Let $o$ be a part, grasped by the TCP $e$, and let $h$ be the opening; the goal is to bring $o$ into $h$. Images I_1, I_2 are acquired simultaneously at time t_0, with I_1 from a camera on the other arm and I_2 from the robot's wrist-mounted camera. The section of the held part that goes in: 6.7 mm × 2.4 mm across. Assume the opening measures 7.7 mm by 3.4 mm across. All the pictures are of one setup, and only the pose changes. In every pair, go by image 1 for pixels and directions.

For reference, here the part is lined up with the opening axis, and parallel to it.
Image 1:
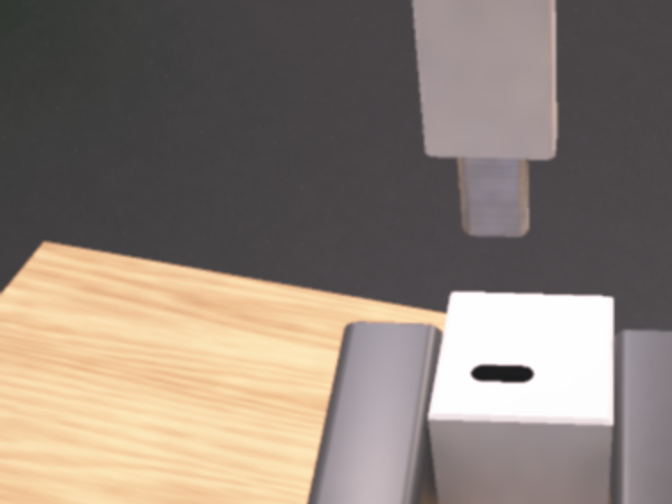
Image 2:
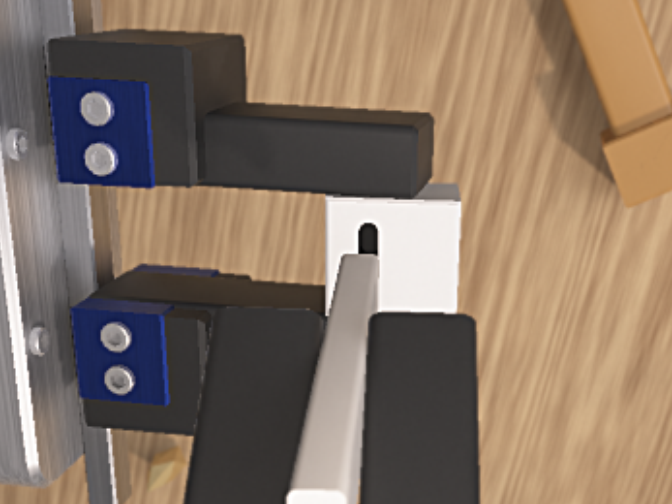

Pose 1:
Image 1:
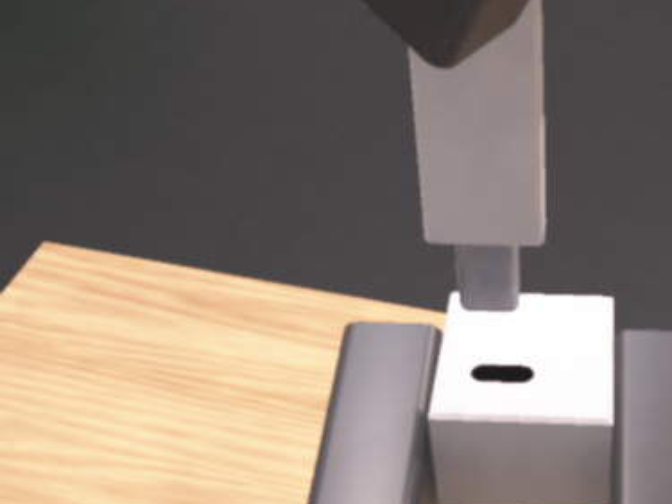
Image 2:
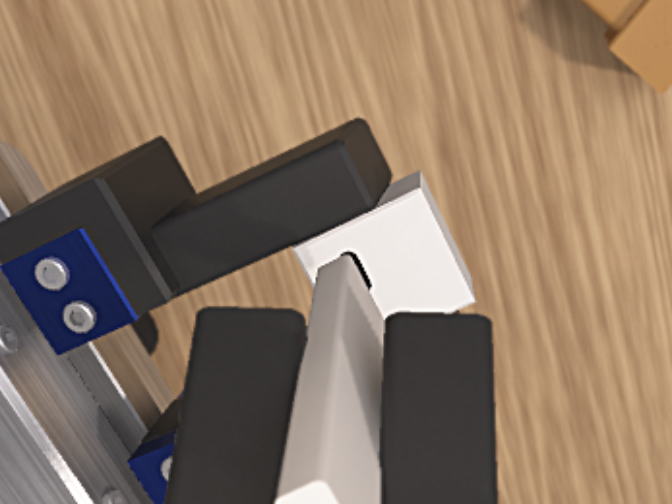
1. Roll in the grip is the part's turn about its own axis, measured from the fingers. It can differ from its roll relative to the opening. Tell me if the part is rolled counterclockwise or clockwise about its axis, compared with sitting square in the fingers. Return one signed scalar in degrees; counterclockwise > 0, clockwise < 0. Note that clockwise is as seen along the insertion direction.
28

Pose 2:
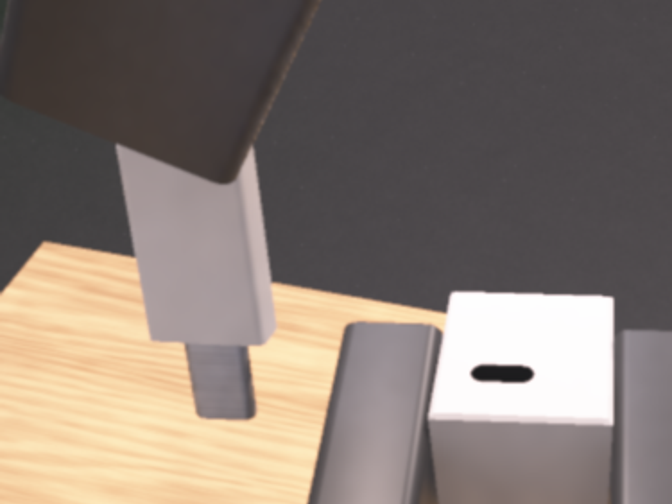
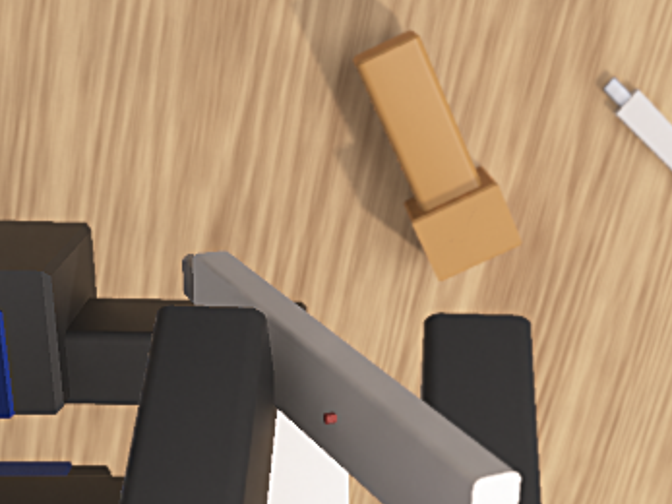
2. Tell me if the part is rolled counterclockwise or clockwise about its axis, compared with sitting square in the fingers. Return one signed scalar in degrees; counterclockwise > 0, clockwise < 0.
-1

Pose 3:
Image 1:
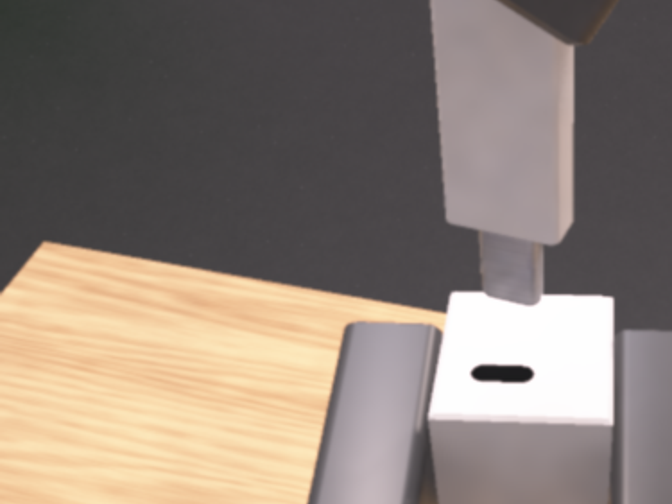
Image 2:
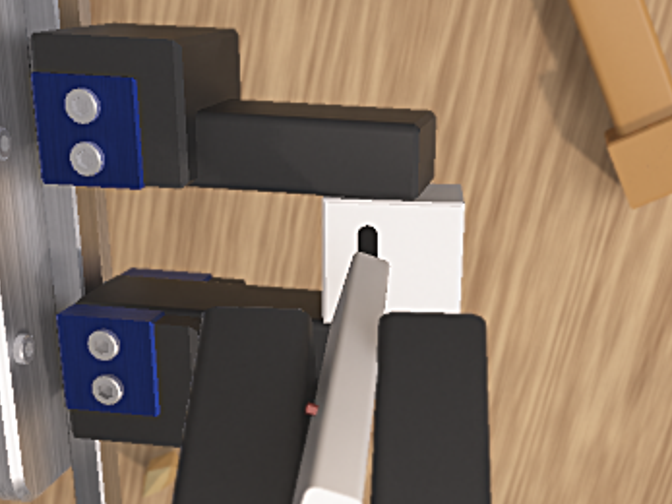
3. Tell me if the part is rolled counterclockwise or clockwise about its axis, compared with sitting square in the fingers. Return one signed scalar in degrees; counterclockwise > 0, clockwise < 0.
-17

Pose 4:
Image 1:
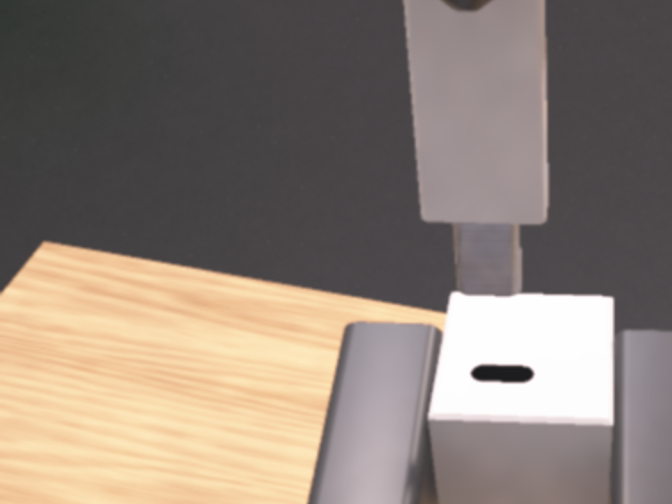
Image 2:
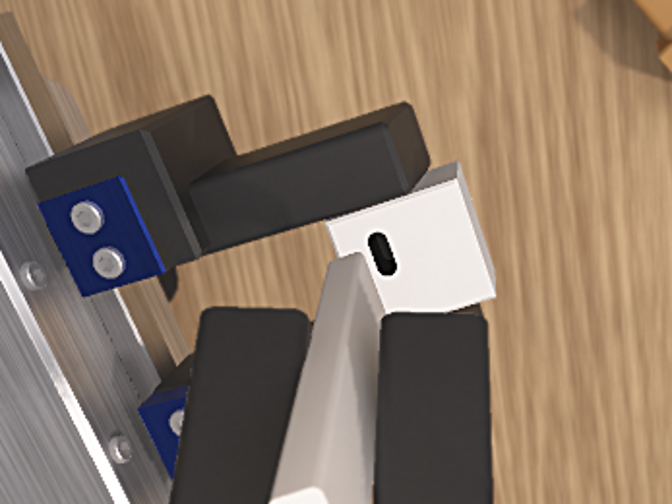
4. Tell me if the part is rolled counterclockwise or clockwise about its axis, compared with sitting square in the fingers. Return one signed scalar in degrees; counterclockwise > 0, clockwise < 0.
21

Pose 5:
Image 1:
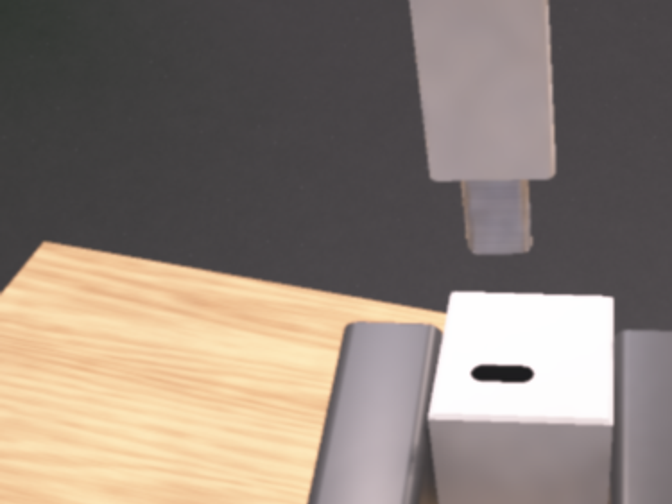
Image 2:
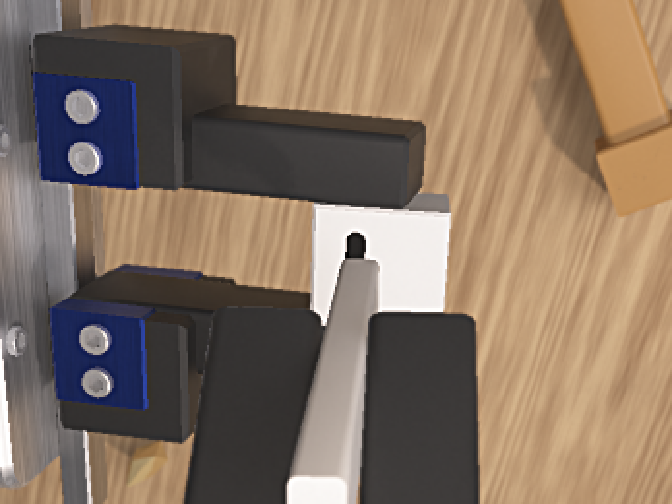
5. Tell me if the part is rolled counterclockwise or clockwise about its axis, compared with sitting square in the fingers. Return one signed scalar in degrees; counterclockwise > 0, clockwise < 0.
0
